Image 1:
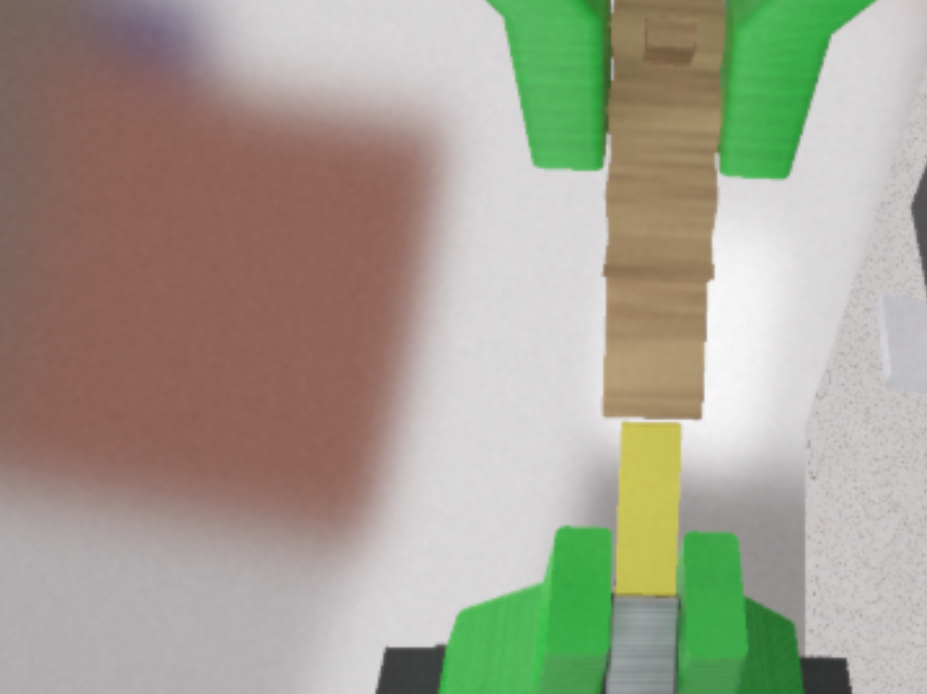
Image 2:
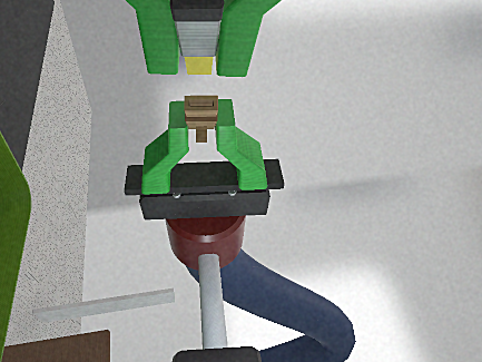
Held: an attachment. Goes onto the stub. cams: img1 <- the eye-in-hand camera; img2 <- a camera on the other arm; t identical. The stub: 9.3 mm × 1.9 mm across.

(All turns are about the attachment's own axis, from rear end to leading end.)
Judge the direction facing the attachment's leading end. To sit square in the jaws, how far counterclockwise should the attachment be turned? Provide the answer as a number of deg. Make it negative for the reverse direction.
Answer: 2
